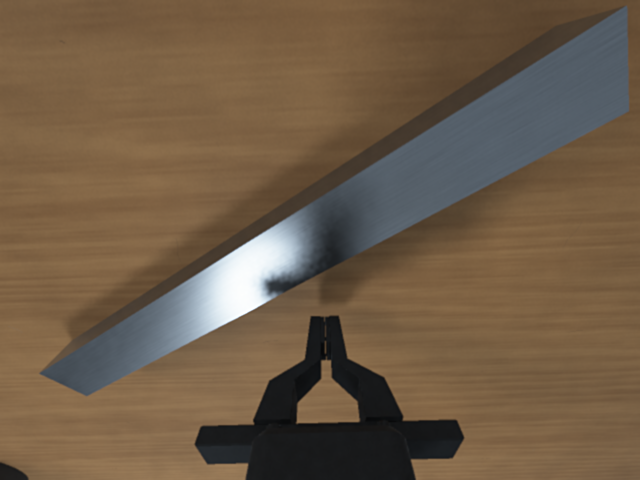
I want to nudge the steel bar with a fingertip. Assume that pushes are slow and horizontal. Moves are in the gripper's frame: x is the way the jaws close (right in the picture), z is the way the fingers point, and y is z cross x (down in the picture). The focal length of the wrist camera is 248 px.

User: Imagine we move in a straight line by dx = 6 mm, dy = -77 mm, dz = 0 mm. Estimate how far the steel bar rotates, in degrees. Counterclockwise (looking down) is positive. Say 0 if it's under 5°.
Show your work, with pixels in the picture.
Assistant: The push goes from [325, 325] to [335, 184].
In the picture, it goes mostly up.
The center of mass is at [250, 266].
The push's line passes right of the center of mass.
Pushing up, right of the center of mass, turns it counterclockwise.
Answer: 14

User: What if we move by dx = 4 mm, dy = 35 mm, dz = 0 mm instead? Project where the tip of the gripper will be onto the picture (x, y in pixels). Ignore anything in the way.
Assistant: [332, 365]

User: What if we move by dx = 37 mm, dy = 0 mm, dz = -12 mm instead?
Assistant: [401, 342]

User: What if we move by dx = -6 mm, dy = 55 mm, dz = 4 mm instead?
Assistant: [317, 377]
